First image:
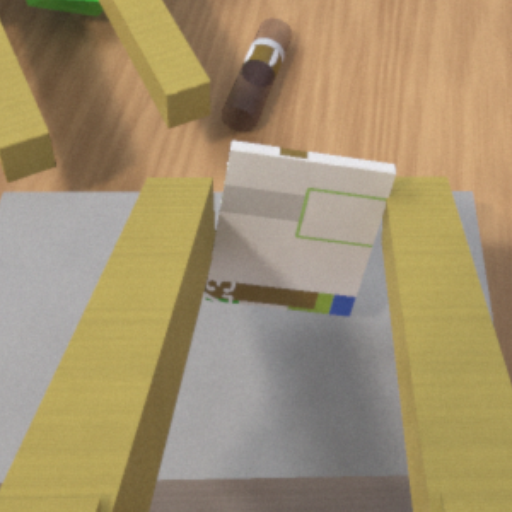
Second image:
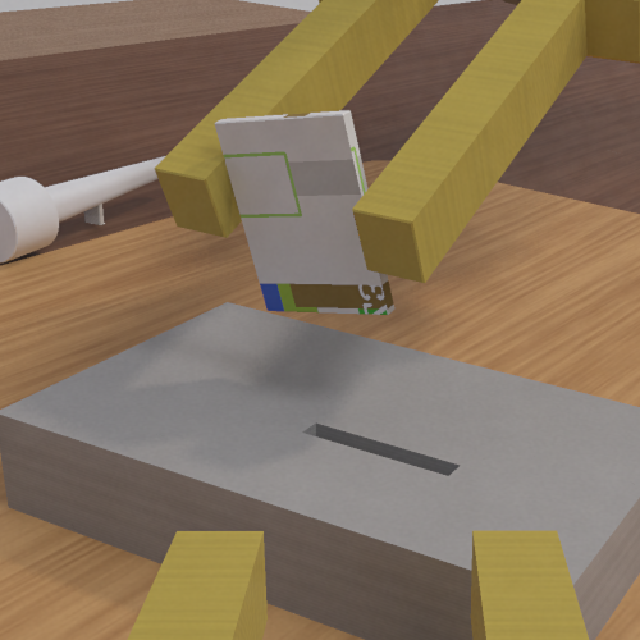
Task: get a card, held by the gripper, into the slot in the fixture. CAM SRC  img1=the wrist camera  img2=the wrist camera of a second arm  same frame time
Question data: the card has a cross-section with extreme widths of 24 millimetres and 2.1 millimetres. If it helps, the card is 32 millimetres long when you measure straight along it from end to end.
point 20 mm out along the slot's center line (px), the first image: (172, 213)
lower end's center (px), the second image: (329, 310)
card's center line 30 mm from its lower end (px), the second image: (283, 129)
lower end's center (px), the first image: (278, 304)
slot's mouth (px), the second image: (379, 448)
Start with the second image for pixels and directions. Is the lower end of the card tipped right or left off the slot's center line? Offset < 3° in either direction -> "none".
right
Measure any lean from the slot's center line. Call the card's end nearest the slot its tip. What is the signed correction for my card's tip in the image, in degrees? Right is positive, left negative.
-14°
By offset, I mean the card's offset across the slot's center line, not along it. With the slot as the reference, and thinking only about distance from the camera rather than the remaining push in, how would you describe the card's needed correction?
Closer to the camera
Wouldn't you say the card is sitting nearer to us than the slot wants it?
No
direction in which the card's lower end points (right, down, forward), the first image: [-0.23, 0.79, 0.56]
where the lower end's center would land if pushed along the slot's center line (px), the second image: (329, 387)
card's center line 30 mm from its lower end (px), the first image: (312, 166)
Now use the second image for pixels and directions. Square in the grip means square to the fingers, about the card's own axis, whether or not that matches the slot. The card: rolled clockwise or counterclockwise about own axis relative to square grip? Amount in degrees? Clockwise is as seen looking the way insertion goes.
counterclockwise, 1°
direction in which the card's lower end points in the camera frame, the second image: [0.18, 0.86, 0.47]
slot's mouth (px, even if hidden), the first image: (185, 282)
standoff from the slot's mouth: 13.9 mm
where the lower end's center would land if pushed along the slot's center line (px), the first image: (281, 349)
